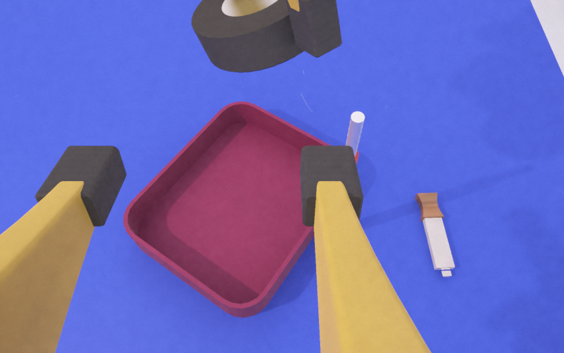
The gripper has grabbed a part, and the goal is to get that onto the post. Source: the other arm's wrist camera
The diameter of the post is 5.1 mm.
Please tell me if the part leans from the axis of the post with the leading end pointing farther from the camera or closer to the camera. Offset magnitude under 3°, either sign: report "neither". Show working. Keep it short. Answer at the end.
Leading end at (269, 31)
10 mm back along its center line: (257, 2)
If it were straight, that would be at (266, 5)
The difference has a component of 4.6 px farther from the camera
At about 2.36 px/mm, that's 4.6 / 2.36 = 1.9 mm
Its back end leans asin(1.9 / 10) = 11° that way, so its leading end points closer to the camera
Answer: closer
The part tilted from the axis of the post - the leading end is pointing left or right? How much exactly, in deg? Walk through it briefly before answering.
Leading end at (269, 31)
10 mm back along its center line: (257, 2)
If it were straight, that would be at (266, 5)
The difference has a component of 10.0 px left
At about 3.34 px/mm, that's 10.0 / 3.34 = 3.0 mm
Its back end leans asin(3.0 / 10) = 17° that way, so its leading end points right
Answer: right, 17°
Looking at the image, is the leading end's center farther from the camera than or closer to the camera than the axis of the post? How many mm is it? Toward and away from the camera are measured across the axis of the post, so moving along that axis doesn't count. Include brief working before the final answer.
Leading end at (269, 31), post at (357, 117)
Gap along the axis ≈ 32.0 mm
Pushed straight on, it lands at (274, 96)
Its miss has a component of 17.6 px farther from the camera
Scale that way ≈ 2.14 px/mm
Offset = 17.6 / 2.14 = 8.2 mm
Answer: farther, 8.2 mm
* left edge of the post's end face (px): (350, 116)
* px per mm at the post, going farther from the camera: 2.2
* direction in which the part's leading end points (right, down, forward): [0.32, 0.62, 0.72]
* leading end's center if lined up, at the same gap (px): (371, 54)
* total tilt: 21°
